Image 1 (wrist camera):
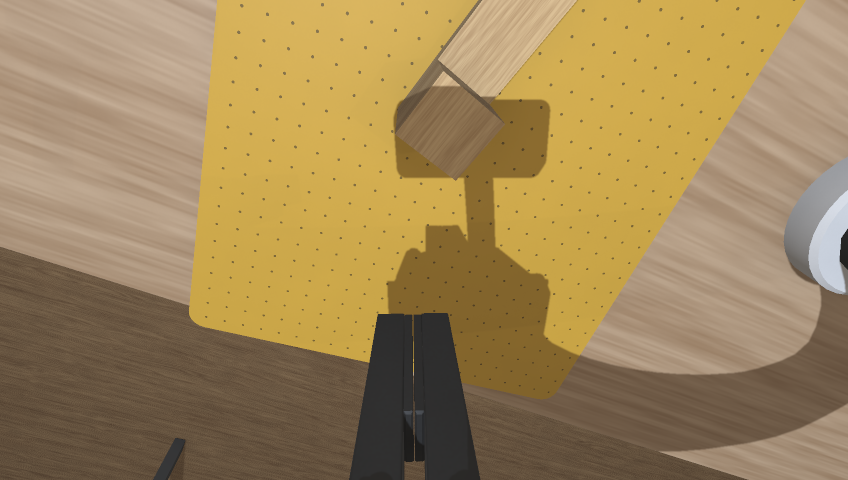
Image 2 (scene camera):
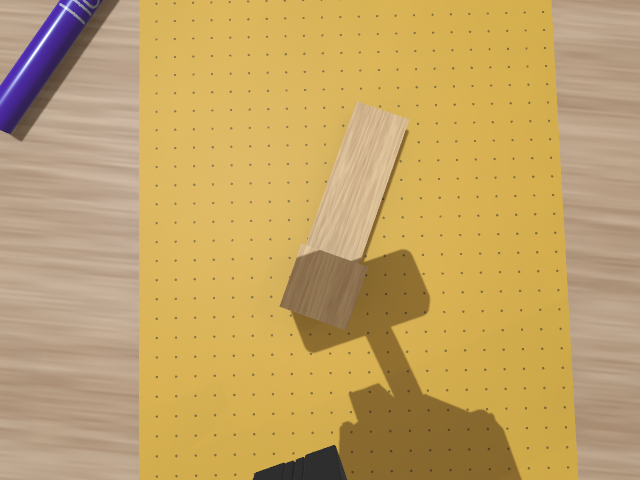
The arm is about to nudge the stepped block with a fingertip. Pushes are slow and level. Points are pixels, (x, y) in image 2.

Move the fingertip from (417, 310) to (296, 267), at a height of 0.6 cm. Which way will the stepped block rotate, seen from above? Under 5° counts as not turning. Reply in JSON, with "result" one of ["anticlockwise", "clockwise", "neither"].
{"result": "clockwise"}
